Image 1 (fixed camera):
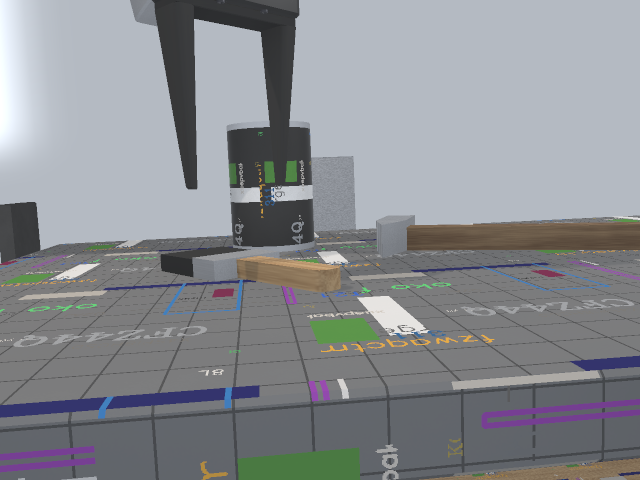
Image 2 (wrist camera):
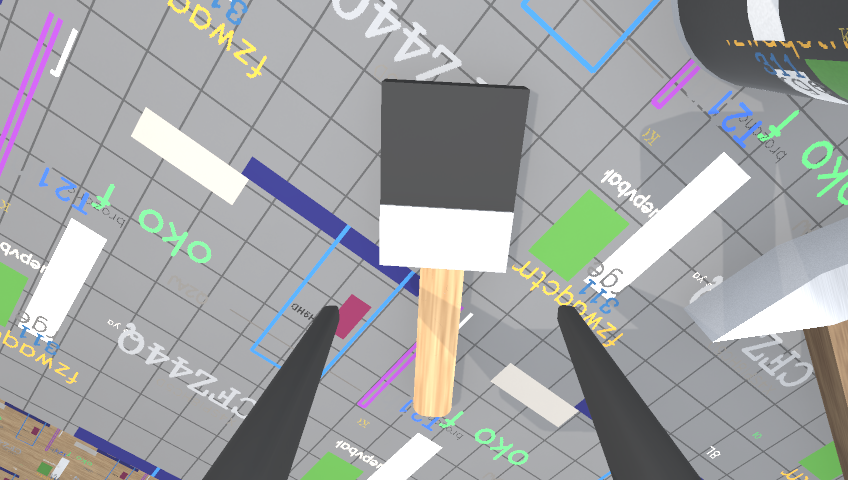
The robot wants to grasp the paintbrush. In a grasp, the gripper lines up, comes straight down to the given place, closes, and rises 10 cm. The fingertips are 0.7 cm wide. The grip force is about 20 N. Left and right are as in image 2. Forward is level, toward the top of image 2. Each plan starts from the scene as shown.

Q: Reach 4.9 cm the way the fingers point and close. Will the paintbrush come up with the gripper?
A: Yes.

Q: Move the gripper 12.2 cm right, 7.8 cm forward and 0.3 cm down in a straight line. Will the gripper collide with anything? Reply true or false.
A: true

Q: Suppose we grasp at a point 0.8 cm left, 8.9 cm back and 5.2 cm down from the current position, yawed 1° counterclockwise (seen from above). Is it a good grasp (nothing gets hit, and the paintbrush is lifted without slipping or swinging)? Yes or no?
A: No
